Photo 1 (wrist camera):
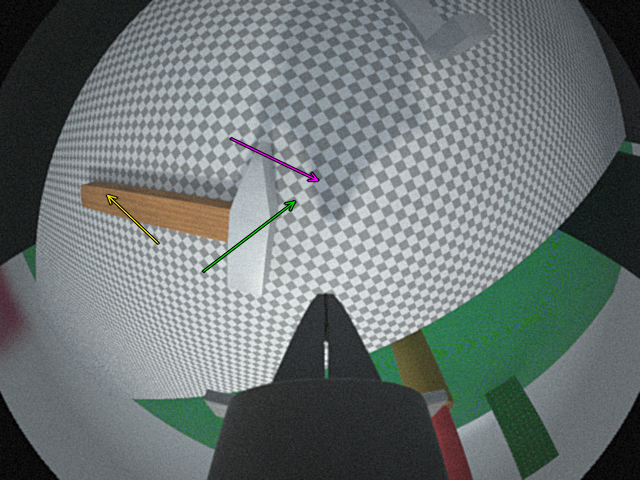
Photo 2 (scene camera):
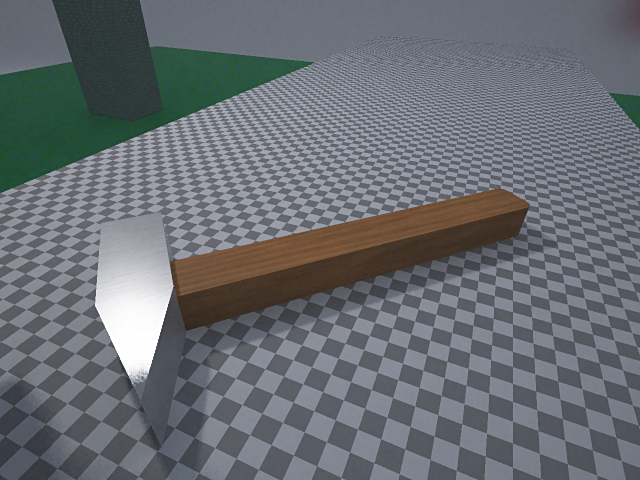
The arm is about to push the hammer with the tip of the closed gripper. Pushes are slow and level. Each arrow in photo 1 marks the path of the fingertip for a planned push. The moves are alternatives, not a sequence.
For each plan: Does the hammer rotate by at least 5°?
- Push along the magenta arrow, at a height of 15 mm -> Yes
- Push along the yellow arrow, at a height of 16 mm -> Yes
